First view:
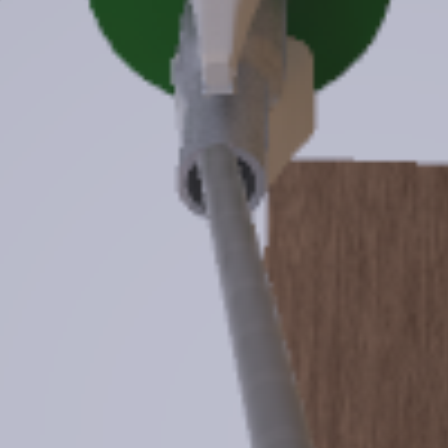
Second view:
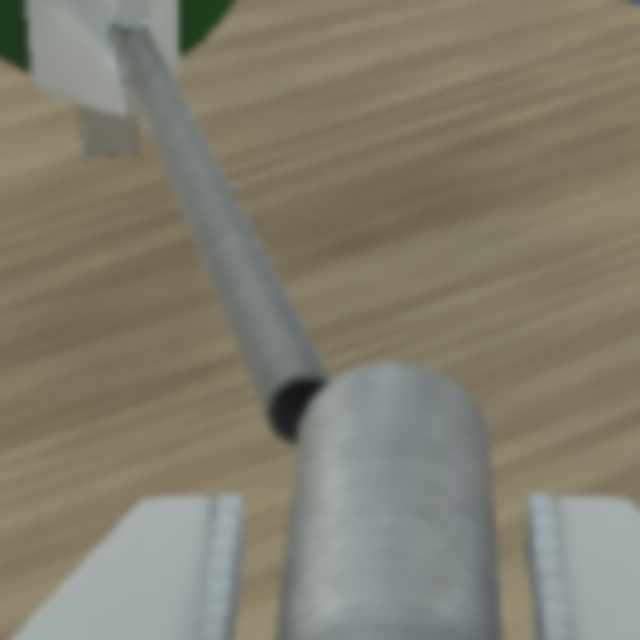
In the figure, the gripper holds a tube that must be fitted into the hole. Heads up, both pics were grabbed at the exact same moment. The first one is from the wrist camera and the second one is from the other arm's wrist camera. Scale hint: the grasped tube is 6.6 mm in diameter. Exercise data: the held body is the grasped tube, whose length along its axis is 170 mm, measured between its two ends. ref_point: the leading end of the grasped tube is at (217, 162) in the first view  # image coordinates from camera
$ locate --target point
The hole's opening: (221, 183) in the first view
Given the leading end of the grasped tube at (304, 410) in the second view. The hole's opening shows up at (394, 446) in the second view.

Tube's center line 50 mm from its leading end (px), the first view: (240, 263)
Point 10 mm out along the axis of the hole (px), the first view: (218, 214)
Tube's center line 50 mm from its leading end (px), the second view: (221, 231)
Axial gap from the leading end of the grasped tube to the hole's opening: 5.7 mm
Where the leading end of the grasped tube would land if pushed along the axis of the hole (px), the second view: (300, 446)
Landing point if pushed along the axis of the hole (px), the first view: (218, 145)
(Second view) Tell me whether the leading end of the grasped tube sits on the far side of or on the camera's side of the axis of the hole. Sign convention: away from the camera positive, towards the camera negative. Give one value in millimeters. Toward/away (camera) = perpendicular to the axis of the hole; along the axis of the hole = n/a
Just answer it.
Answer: +0.6
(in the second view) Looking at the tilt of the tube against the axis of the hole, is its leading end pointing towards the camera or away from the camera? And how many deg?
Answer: Towards, 8.2°
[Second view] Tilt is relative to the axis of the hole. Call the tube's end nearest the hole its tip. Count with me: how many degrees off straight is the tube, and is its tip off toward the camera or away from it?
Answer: 8.2 degrees, toward the camera.
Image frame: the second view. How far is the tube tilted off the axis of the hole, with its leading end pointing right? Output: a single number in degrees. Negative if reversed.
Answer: +13.6
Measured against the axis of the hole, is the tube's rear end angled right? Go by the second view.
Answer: No
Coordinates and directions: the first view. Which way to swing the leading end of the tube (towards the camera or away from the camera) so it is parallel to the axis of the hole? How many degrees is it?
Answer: Towards, 15.1°
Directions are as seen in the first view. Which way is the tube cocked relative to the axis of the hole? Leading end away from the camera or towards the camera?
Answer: Away
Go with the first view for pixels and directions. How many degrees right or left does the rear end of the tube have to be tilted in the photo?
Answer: 5.0° left.
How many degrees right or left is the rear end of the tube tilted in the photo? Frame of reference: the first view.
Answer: 5.0° right.
